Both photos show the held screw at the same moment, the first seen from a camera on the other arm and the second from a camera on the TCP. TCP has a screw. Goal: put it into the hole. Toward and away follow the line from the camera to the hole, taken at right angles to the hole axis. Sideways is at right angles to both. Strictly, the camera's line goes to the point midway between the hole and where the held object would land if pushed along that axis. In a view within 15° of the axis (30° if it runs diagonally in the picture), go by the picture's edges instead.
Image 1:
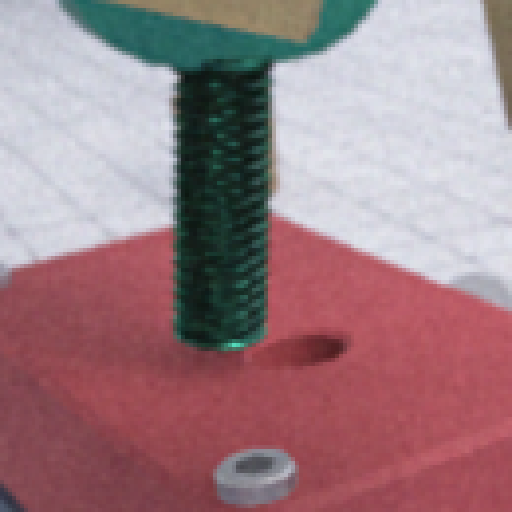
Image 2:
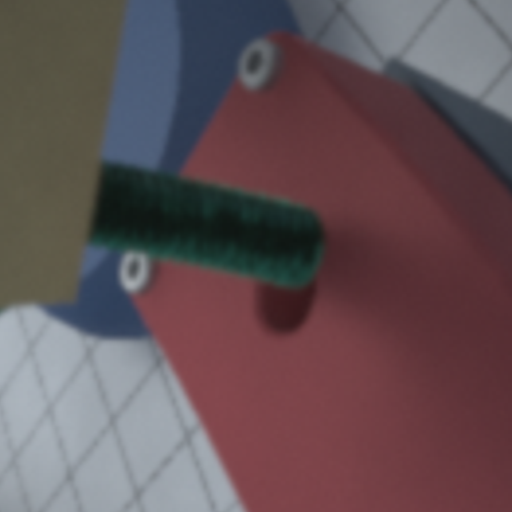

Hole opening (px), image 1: (298, 347)
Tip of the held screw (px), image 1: (219, 334)
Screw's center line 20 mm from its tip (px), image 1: (222, 143)
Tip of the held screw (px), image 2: (303, 247)
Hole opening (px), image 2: (284, 292)
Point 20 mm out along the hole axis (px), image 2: (146, 255)
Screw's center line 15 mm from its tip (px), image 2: (187, 221)
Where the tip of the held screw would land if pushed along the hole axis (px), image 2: (324, 254)
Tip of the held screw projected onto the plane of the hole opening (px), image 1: (224, 363)
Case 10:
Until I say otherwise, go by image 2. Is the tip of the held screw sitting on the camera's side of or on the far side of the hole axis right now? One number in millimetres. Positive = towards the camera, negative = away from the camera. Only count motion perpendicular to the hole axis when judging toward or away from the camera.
5.3
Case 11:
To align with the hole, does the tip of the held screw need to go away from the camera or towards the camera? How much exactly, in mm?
5.3 mm away
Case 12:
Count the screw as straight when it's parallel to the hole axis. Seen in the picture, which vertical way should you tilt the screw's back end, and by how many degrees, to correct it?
Up, 3.5°
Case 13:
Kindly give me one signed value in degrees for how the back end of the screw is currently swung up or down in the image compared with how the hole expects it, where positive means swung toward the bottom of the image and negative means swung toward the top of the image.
+3.5°
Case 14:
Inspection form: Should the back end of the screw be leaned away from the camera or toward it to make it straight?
The back end should be leaned 8.5° toward the camera.
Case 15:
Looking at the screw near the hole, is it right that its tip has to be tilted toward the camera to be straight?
No
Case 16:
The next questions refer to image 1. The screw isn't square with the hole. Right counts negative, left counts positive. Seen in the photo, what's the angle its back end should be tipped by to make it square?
8.8°
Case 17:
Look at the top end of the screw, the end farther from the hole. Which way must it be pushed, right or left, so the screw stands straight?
Left
